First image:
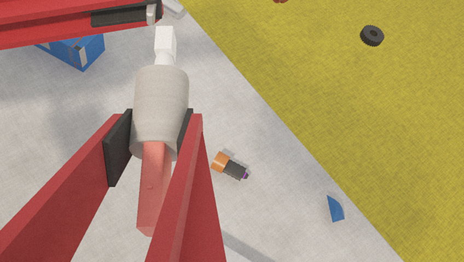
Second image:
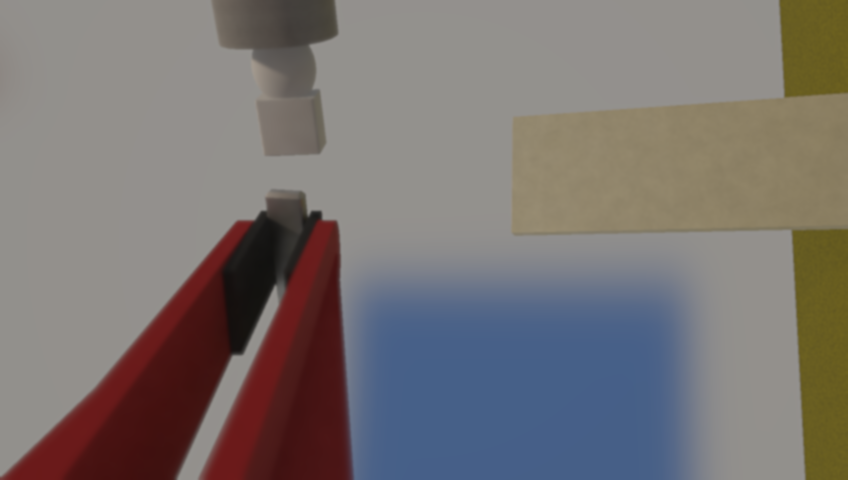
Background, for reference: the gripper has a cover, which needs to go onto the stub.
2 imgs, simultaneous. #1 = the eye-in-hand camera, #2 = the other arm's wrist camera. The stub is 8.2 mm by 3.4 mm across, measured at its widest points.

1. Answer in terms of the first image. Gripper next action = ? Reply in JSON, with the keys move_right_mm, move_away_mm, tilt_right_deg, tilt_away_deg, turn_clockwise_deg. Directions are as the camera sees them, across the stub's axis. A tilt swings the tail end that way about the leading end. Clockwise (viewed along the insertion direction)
{"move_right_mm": -7.5, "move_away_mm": 0.3, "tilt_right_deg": 0, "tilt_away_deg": 2, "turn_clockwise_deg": 8}

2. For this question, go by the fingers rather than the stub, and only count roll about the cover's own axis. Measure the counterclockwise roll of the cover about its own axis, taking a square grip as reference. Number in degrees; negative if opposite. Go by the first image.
0

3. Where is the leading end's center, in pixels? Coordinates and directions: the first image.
(166, 34)

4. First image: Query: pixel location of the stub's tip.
(150, 20)

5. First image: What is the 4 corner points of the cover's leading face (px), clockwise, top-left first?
(155, 25), (173, 25), (176, 42), (160, 43)

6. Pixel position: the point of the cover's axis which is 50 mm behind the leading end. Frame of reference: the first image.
(159, 138)

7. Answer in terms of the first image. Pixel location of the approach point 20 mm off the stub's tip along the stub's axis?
(146, 59)

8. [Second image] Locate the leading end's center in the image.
(295, 149)

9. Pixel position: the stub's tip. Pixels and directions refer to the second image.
(284, 191)

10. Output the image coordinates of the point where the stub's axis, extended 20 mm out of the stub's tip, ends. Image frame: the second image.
(274, 97)

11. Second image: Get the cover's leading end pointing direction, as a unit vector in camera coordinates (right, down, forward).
[0.06, 0.90, 0.44]

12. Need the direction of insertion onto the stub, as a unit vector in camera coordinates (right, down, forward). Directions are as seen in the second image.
[0.02, 0.89, 0.45]

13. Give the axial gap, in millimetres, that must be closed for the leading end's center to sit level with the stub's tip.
6.5 mm

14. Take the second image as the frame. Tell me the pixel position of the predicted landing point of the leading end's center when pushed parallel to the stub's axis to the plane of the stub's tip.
(298, 178)

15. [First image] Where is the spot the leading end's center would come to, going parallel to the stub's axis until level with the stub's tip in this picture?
(167, 22)
